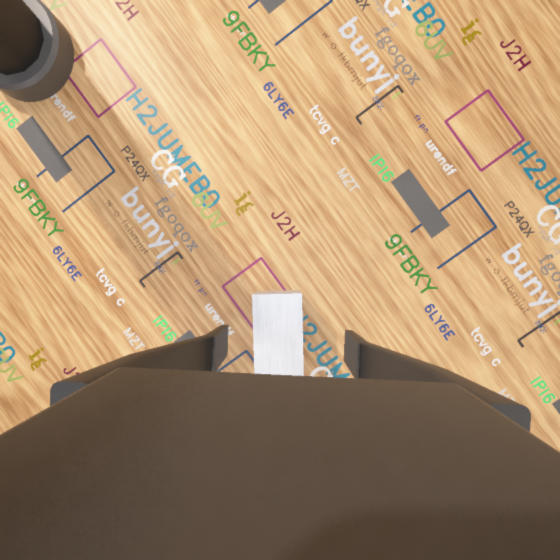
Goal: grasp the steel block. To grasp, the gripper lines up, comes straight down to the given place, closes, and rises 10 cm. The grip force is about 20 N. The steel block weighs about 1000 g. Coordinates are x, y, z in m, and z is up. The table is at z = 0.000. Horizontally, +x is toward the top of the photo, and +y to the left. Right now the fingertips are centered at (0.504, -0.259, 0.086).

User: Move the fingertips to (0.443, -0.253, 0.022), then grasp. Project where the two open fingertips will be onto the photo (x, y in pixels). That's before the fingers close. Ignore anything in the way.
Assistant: (238, 387) and (321, 391)

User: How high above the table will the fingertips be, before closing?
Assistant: 0.022 m

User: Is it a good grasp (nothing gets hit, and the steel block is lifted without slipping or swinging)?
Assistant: No.
